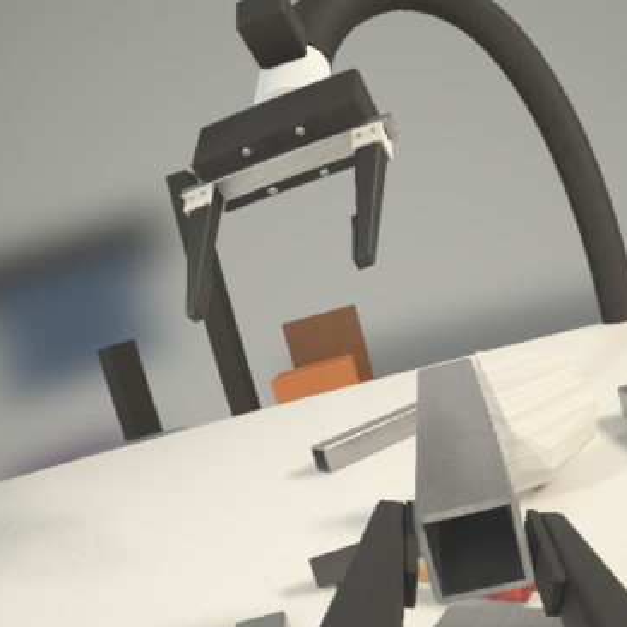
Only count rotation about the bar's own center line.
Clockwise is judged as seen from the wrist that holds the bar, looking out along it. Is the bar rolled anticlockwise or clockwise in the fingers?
Anticlockwise
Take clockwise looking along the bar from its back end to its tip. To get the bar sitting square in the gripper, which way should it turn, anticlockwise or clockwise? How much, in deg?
20° clockwise
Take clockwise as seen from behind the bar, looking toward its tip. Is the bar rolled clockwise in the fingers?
No
